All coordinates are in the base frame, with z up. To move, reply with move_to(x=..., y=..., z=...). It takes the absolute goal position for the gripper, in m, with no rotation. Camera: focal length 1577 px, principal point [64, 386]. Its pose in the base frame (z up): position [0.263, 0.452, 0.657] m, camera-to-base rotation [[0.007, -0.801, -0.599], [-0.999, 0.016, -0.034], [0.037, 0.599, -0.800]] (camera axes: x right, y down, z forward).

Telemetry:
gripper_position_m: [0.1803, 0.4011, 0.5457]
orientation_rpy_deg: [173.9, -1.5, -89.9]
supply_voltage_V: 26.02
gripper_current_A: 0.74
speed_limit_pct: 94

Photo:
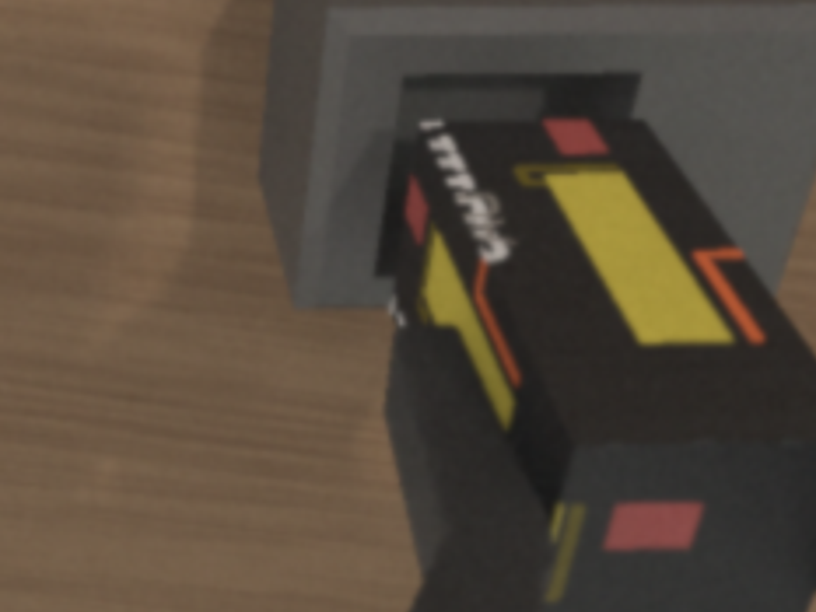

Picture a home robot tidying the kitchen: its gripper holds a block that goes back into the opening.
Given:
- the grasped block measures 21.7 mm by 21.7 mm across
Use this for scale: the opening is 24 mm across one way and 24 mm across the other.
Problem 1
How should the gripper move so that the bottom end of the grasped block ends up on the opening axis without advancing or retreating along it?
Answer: move_to(x=0.1803, y=0.4001, z=0.5457)
